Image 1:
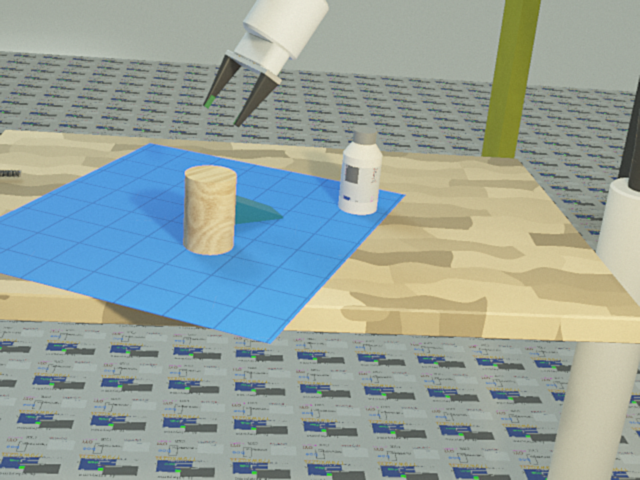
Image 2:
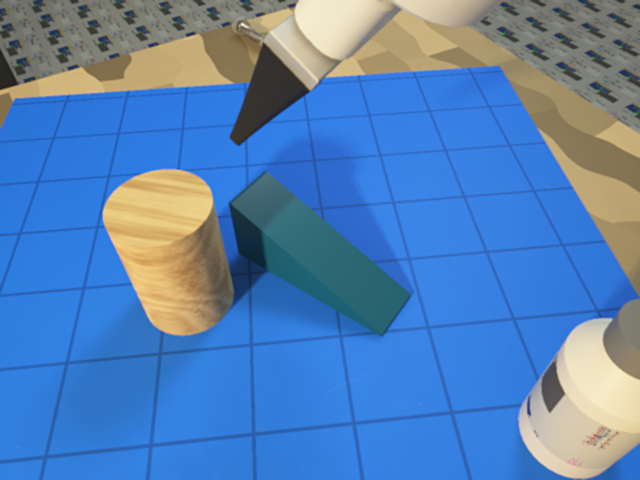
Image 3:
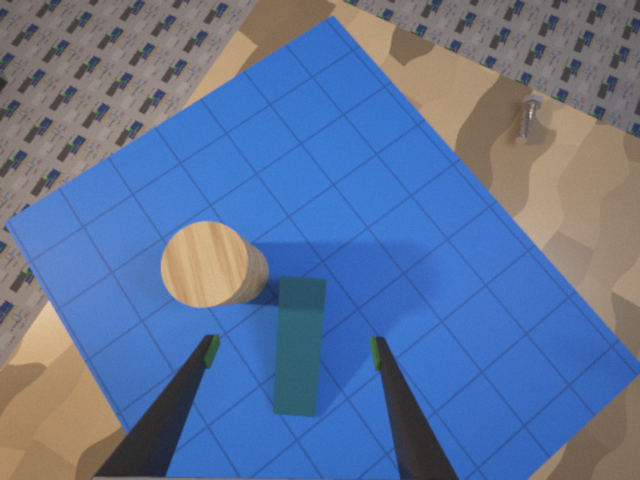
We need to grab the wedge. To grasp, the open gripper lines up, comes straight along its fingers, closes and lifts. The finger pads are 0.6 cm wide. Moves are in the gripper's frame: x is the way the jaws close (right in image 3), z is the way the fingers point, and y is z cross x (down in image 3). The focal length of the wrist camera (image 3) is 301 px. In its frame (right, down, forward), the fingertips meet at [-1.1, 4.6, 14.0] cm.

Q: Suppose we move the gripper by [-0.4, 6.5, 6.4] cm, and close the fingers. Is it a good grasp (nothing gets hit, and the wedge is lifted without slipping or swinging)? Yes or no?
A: No

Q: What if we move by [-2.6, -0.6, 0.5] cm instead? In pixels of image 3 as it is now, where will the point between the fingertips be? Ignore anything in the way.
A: [240, 321]

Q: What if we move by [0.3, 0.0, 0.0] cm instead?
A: [300, 339]

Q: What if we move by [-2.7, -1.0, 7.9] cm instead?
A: [265, 245]

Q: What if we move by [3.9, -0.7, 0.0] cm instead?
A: [380, 328]
